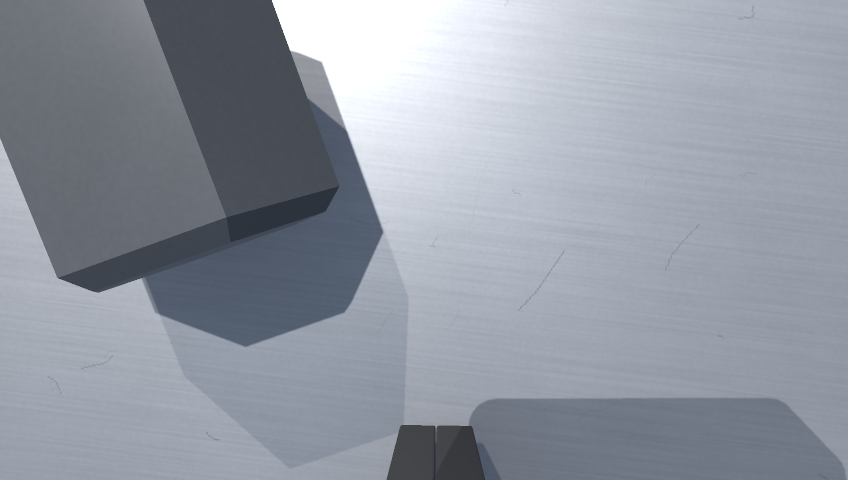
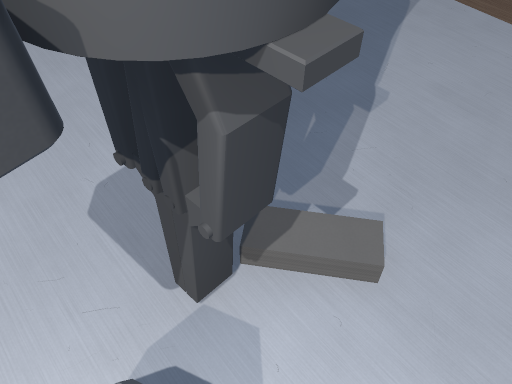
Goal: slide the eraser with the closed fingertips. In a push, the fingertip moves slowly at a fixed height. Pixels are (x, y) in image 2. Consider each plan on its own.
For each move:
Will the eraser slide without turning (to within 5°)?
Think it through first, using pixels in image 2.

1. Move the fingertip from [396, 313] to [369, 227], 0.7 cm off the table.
Center of mass: [311, 242]
Looking along the push, its line passes 2.6 cm right of the center of mass.
Pushing on the right turns it counterclockwise.
Answer: No.

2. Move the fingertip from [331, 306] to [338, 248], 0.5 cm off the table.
Center of mass: [311, 242]
Looking along the push, its line passes 1.2 cm right of the center of mass.
Pushing on the right turns it counterclockwise.
Answer: No.

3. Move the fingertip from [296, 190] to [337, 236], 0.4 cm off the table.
Center of mass: [311, 242]
Looking along the push, its line passes 1.3 cm left of the center of mass.
Pushing on the left turns it clockwise.
Answer: No.
